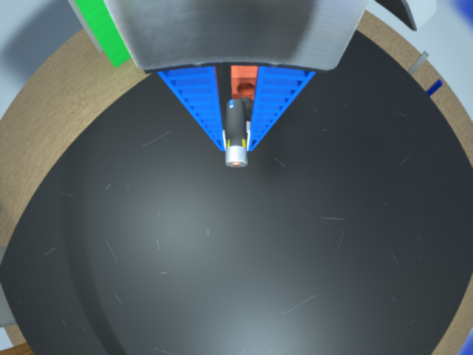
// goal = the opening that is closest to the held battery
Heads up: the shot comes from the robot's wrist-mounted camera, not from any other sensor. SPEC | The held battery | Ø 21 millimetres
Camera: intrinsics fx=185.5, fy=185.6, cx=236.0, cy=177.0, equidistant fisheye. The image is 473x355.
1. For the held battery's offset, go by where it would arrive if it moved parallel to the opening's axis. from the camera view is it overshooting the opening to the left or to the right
to the left
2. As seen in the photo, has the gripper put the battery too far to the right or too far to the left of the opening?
It has put it too far to the left.
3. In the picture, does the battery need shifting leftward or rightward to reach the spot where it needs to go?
It needs shifting rightward.
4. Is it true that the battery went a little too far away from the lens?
Yes
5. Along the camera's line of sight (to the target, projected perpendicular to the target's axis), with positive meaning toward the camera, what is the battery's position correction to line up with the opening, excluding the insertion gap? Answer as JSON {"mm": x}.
{"mm": 3.2}
